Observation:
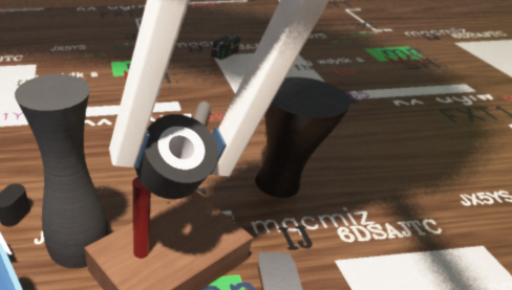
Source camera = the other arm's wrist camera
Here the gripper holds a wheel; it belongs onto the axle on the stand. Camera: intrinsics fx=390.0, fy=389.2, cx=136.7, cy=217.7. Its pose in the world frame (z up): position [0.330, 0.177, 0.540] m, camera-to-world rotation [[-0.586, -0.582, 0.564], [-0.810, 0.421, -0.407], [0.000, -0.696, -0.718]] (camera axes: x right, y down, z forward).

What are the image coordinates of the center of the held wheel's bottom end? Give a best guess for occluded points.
[168, 167]
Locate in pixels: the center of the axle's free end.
[141, 182]
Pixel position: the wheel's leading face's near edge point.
[164, 199]
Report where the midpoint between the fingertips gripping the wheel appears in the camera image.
[171, 162]
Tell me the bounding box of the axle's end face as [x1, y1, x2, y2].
[132, 176, 151, 188]
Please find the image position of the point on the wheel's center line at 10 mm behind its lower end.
[174, 157]
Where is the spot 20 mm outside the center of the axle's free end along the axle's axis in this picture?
[142, 148]
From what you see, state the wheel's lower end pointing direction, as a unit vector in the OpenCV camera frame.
[-0.21, 0.33, 0.92]
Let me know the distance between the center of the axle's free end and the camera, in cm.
19.3 cm
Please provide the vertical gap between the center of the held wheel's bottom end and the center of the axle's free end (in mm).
8.1
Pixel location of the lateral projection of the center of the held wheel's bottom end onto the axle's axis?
[142, 169]
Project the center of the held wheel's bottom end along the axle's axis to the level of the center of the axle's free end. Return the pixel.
[167, 180]
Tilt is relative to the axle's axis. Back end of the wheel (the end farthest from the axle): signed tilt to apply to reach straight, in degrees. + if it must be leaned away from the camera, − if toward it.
24°
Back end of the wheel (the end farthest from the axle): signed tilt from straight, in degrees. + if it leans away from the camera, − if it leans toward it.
-24°
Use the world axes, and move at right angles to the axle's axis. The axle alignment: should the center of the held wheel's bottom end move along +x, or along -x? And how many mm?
6.5 mm +x
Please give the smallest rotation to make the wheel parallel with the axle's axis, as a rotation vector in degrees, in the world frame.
[4, 27, 0]
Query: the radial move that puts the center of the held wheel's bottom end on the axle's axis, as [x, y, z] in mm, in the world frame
[6.5, 11.2, 0.0]
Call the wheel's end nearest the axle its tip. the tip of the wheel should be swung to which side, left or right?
right
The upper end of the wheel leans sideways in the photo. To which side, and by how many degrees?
Right, 14°
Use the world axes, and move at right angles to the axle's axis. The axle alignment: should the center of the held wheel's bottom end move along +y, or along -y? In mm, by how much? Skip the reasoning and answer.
11.2 mm +y
